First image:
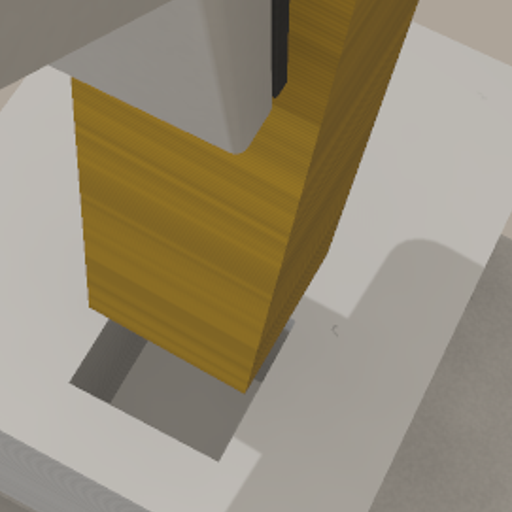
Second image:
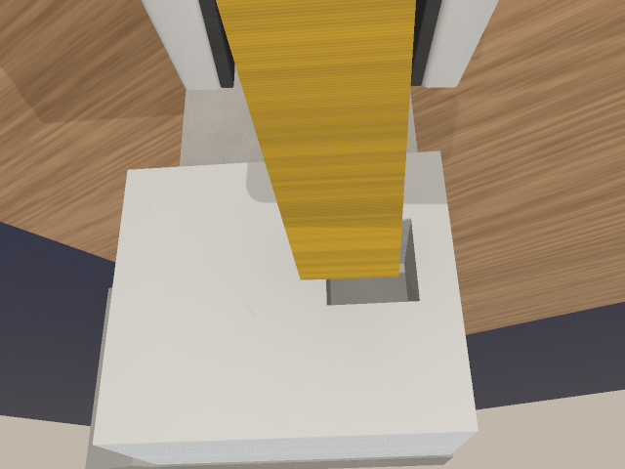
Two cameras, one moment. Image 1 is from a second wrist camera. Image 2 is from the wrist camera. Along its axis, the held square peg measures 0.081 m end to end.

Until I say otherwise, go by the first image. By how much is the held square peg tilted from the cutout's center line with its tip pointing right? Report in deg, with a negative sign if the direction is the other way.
-2

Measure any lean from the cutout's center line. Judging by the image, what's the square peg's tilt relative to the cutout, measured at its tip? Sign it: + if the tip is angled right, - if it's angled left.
-2°

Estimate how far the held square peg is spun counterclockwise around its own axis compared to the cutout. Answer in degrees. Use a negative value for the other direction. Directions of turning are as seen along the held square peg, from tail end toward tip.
-1

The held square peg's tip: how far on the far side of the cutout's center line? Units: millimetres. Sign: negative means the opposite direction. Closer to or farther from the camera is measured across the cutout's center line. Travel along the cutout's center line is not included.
4.0

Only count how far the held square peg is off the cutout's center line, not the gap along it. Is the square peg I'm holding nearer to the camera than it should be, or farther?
It's farther than it should be.

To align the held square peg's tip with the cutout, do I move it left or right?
left

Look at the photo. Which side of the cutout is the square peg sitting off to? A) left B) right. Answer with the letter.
B

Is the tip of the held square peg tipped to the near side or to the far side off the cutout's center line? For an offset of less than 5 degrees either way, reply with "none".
none

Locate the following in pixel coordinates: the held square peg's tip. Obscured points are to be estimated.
(210, 284)

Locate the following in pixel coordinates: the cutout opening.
(184, 351)

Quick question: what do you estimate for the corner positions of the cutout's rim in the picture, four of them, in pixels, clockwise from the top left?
(152, 249), (296, 321), (218, 462), (68, 383)

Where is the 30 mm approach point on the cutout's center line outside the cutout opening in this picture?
(187, 247)

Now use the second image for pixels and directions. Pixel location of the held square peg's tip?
(348, 237)

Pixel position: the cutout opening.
(370, 260)

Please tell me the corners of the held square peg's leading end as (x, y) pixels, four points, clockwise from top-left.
(307, 203), (388, 199), (392, 273), (306, 276)

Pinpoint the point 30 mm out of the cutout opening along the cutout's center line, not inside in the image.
(371, 198)

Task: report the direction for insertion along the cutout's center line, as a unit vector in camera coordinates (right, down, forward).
[0.07, 0.44, 0.90]

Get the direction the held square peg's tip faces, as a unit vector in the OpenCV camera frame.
[0.10, 0.46, 0.88]

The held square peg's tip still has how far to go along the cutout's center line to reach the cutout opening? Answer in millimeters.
12.0 mm

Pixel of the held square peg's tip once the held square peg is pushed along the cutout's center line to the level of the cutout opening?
(349, 259)

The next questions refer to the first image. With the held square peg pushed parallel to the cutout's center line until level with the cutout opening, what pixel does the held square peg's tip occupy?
(207, 322)
